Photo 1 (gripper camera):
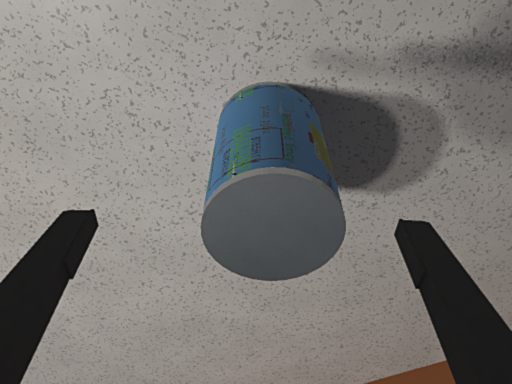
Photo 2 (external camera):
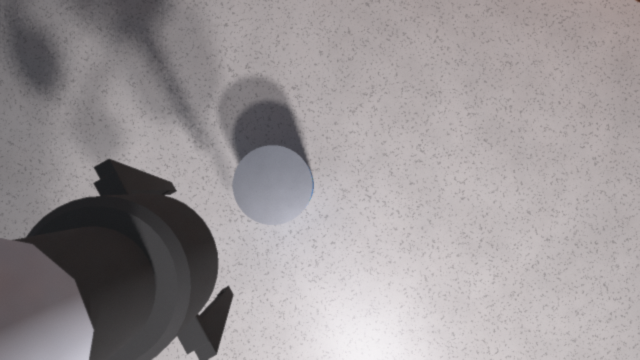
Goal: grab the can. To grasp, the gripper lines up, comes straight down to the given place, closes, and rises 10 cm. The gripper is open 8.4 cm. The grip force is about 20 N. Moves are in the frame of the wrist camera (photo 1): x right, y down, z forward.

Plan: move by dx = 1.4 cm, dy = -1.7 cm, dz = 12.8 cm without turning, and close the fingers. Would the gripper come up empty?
No.

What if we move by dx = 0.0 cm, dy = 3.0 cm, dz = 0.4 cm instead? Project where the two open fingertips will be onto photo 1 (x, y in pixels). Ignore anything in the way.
(103, 319) and (390, 327)

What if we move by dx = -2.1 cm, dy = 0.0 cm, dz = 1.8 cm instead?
(53, 213) and (311, 221)

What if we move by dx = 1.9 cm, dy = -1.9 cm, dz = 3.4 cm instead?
(185, 160) and (413, 168)
